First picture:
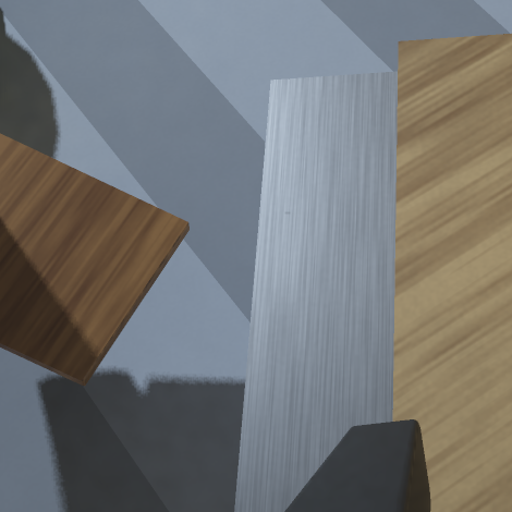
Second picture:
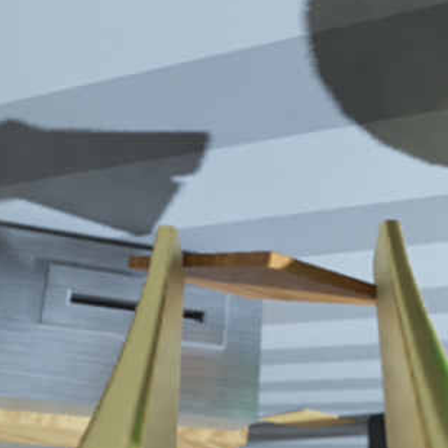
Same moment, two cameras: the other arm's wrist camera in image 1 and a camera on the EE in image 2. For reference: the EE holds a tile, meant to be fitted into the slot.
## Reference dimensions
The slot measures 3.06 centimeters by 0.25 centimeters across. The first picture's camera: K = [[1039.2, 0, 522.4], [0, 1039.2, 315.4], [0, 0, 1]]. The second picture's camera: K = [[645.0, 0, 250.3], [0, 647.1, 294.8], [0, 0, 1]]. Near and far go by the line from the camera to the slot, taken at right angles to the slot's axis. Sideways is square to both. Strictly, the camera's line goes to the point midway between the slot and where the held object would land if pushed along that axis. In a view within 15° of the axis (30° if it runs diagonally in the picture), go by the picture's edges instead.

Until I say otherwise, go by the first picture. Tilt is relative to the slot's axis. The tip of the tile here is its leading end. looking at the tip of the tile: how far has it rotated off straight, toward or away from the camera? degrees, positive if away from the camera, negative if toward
+3°
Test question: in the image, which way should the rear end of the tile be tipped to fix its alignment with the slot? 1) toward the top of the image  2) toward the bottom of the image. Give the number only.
2
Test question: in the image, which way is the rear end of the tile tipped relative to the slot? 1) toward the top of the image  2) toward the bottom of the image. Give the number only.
1
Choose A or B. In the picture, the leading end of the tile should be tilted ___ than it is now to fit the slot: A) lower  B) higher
B
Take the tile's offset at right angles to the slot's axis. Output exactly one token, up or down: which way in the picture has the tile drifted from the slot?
up
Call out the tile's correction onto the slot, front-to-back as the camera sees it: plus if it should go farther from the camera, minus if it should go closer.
-3.6 mm
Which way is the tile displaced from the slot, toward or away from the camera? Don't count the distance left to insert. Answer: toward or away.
away
